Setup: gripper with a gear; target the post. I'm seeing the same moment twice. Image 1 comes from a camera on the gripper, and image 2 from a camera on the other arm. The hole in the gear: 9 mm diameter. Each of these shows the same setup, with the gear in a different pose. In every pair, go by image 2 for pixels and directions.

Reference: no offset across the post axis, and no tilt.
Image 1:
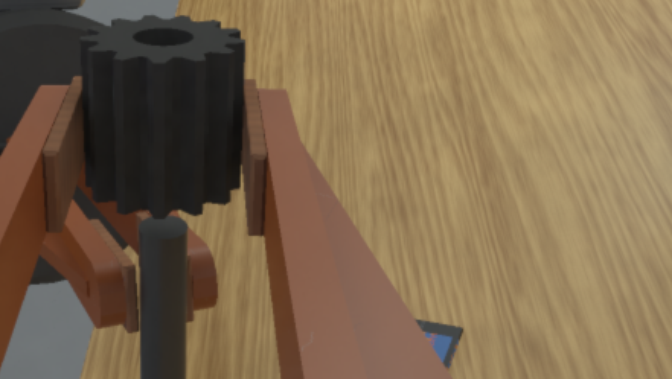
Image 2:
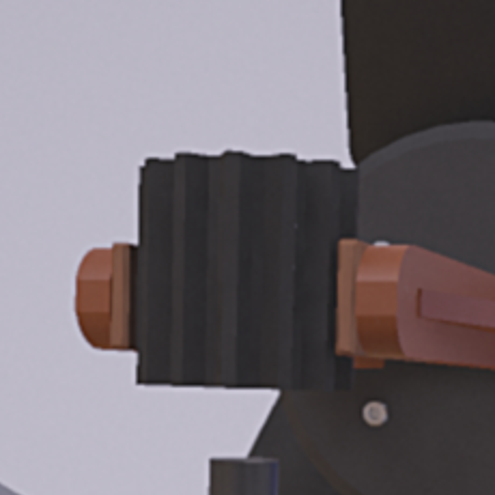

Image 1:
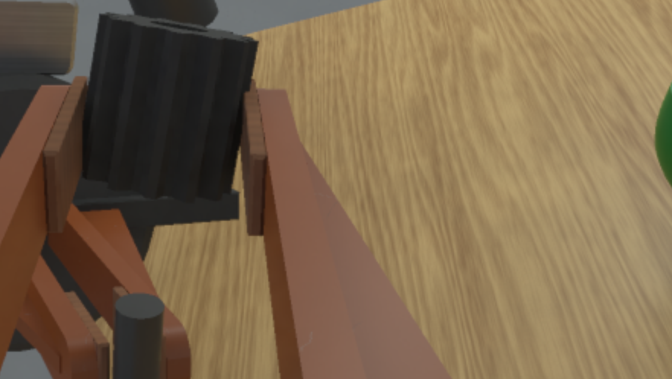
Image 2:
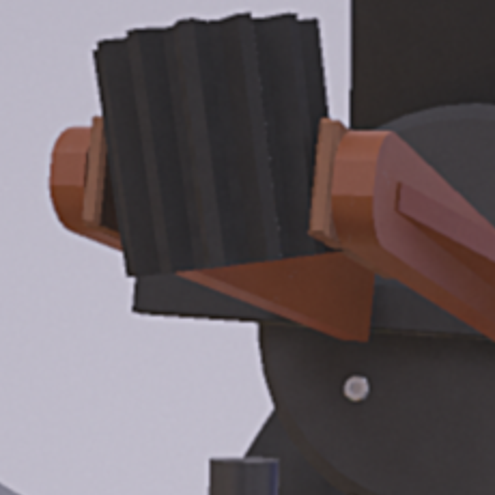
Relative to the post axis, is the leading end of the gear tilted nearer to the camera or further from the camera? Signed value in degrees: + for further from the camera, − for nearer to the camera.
+6

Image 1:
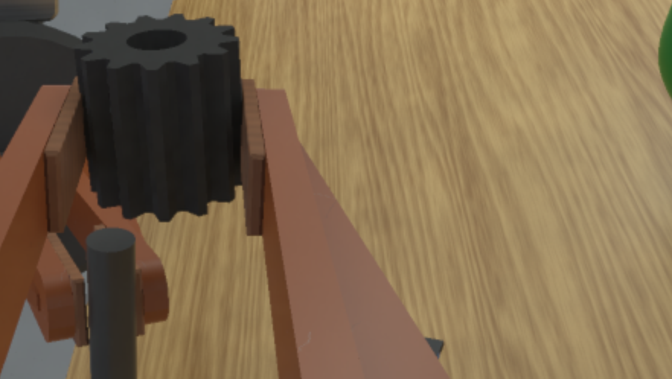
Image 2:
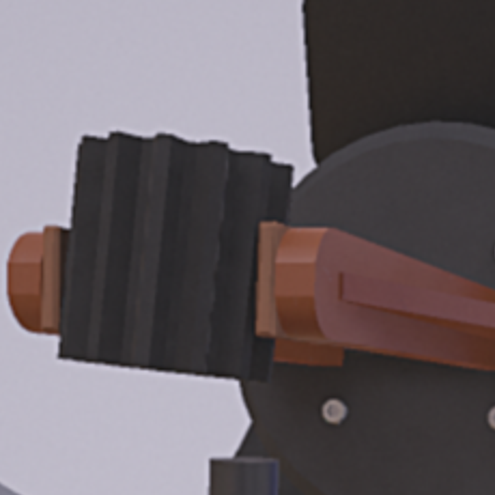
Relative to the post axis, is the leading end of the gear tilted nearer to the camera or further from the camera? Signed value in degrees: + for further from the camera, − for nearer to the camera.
-1
